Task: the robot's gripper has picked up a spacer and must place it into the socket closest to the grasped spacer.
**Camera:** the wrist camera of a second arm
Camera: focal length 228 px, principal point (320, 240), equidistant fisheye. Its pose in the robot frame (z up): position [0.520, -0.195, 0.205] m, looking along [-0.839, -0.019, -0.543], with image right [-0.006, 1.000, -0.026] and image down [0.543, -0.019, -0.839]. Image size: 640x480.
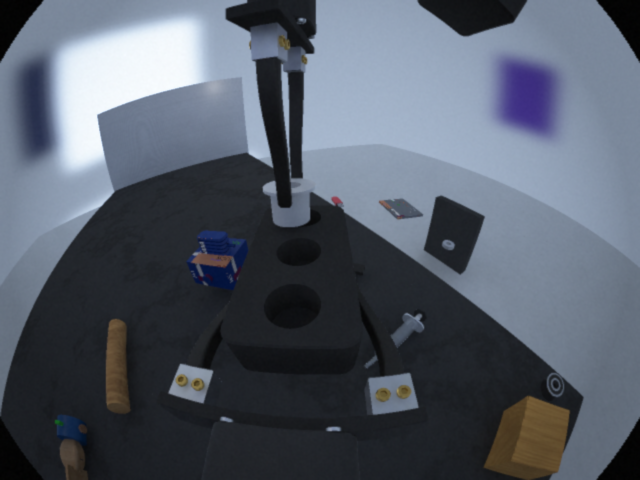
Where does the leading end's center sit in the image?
(291, 218)
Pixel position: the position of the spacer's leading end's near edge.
(291, 227)
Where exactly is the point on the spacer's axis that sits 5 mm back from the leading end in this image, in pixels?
(291, 211)
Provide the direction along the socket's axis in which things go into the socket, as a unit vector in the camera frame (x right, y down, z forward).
[0.02, 0.81, 0.58]
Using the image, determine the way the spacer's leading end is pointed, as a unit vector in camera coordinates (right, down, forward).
[0.01, 0.86, 0.51]
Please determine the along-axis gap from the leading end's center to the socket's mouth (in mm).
2.6 mm
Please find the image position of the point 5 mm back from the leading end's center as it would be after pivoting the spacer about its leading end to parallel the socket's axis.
(290, 212)
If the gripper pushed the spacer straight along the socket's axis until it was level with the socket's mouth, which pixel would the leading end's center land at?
(291, 222)
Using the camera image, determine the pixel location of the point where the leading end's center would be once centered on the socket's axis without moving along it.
(302, 213)
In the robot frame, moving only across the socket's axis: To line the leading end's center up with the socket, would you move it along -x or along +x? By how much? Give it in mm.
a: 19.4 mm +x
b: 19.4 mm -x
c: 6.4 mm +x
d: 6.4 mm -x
d
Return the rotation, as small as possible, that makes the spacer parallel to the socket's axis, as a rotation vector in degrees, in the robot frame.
[0, 5, 0]
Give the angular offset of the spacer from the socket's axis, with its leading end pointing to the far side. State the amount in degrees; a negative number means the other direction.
-5
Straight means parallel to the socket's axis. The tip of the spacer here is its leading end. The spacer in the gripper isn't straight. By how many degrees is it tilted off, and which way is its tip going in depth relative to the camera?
5°, tip toward the camera
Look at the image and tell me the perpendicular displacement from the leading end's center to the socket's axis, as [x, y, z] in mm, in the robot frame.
[-6.4, 7.2, 0.3]
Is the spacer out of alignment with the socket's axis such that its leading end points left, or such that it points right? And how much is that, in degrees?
Left, 1°
